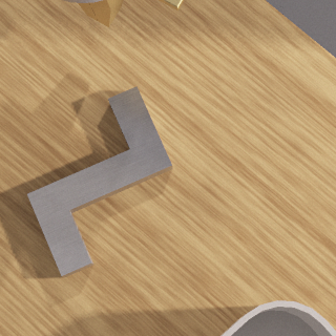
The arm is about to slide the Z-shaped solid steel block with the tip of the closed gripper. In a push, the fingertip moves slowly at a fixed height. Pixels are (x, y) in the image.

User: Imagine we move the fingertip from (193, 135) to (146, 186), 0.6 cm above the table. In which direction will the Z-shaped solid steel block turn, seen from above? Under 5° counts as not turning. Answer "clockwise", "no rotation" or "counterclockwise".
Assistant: clockwise
